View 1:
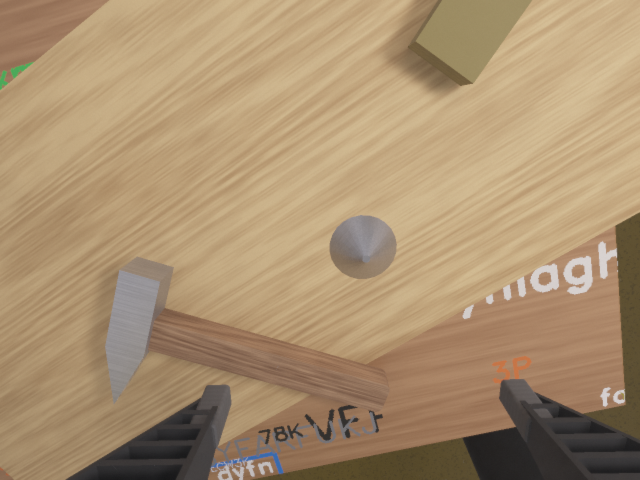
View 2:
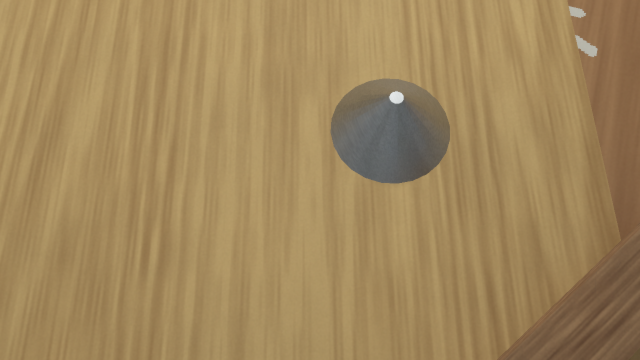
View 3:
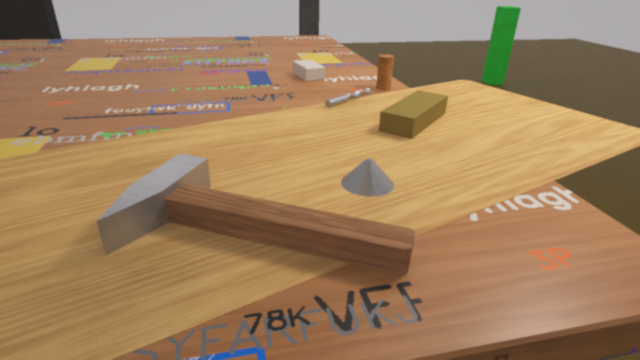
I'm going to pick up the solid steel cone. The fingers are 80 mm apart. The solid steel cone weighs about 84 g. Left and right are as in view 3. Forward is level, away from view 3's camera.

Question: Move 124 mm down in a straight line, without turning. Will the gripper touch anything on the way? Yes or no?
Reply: No
